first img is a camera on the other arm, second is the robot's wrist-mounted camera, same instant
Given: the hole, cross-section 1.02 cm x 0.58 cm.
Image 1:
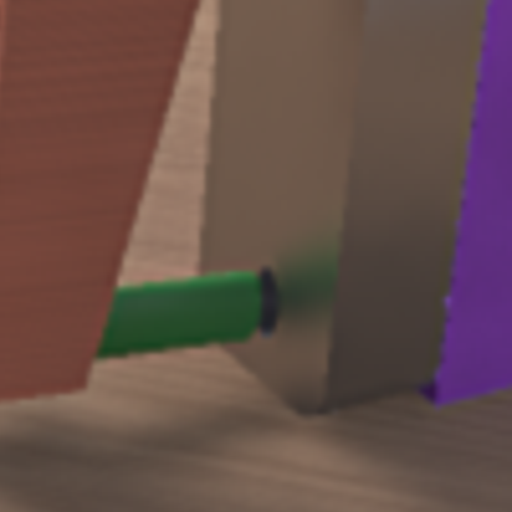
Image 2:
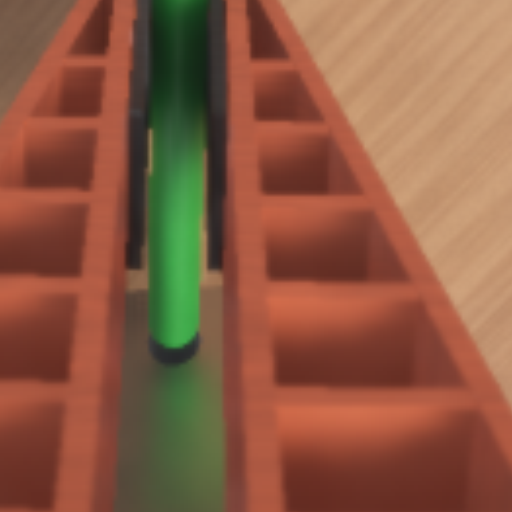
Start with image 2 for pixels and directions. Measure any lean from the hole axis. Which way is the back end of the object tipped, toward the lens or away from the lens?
Toward the lens
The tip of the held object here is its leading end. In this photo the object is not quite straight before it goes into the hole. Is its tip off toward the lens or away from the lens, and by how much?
Away from the lens, 4°
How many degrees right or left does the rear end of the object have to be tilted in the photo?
5° left.
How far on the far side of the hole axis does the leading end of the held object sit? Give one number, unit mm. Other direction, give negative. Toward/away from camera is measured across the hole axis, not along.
-0.1
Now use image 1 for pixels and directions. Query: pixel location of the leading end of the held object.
(252, 305)
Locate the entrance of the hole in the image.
(266, 302)
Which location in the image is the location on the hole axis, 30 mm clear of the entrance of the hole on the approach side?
(59, 352)
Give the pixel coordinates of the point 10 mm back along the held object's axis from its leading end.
(181, 314)
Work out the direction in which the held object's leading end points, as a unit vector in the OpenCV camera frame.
[0.95, -0.09, 0.31]
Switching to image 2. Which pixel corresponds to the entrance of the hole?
(174, 340)
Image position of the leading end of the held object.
(173, 325)
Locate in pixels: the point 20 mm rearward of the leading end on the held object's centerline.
(176, 164)
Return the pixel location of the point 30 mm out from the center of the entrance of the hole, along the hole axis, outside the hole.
(155, 88)
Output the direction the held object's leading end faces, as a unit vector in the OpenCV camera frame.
[-0.02, 0.90, 0.44]
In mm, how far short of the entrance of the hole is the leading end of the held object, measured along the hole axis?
2.0 mm
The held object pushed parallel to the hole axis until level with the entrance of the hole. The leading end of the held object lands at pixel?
(174, 341)
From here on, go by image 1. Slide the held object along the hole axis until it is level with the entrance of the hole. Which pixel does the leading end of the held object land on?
(265, 302)
